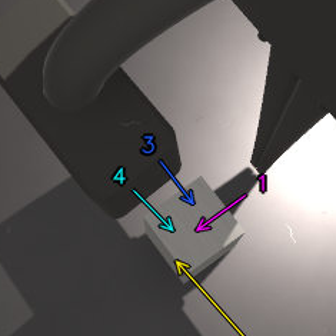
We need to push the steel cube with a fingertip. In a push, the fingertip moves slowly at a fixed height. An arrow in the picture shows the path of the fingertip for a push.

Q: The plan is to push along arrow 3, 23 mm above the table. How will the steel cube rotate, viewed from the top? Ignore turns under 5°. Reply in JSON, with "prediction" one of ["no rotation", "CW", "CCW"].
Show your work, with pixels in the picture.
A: The push goes from (160, 161) to (192, 203).
In the picture, it goes mostly down.
The center of mass is at (191, 232).
The push's line passes right of the center of mass.
Pushing down, right of the center of mass, turns it clockwise.
Answer: {"prediction": "CW"}
